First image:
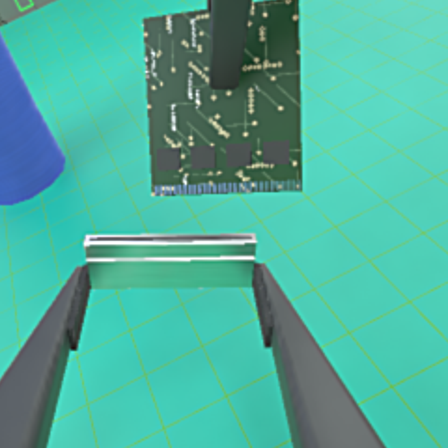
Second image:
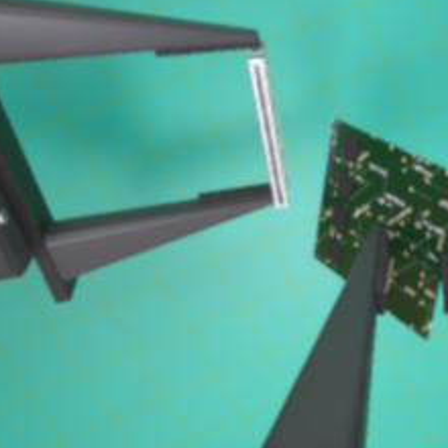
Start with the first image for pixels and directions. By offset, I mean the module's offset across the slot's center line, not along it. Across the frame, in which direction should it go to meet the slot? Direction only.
left
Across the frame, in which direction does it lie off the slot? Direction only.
right
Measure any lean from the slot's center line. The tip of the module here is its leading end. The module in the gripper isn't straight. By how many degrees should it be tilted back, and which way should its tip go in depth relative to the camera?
33°, tip away from the camera
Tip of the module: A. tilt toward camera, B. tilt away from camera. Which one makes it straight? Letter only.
B
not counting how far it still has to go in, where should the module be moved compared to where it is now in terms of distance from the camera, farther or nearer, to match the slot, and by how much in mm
nearer, 18.9 mm
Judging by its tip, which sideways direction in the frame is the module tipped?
Right
